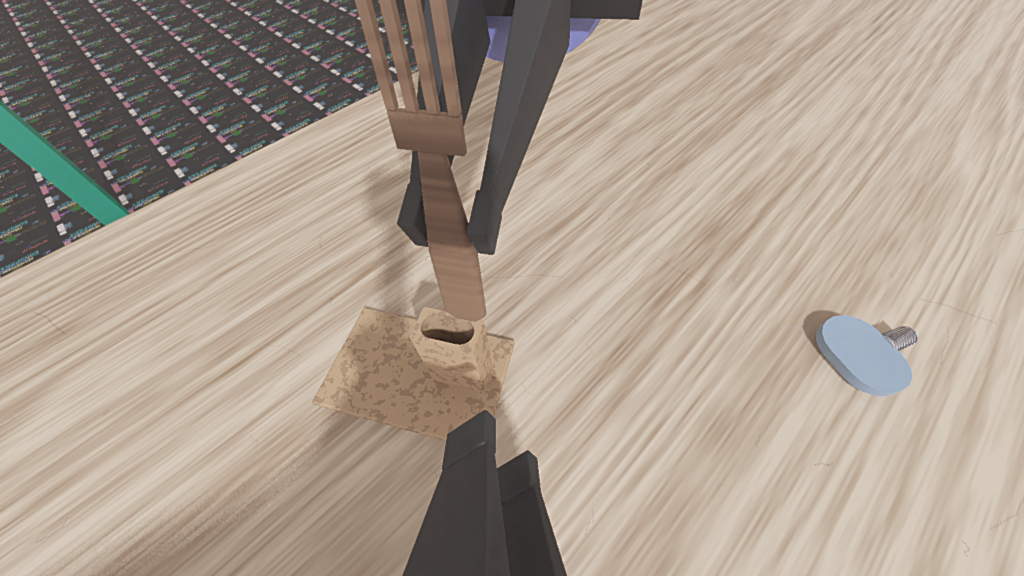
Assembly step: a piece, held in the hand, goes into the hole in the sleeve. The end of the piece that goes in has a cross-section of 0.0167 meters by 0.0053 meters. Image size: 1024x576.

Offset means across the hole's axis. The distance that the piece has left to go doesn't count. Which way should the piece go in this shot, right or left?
It should go left.

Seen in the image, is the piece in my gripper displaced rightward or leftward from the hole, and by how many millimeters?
Rightward, 8.9 mm

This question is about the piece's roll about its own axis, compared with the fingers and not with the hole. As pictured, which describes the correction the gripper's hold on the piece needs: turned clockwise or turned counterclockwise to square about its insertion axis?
It needs to be turned counterclockwise.

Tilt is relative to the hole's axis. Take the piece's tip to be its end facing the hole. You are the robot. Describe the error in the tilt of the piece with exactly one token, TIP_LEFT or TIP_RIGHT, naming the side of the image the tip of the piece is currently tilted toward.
TIP_LEFT

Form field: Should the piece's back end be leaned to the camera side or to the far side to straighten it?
The back end should be leaned 5° to the camera side.

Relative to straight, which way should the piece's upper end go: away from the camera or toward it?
Its upper end should go toward the camera.

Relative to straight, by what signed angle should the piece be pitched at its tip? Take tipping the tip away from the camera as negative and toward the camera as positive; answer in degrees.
-5°
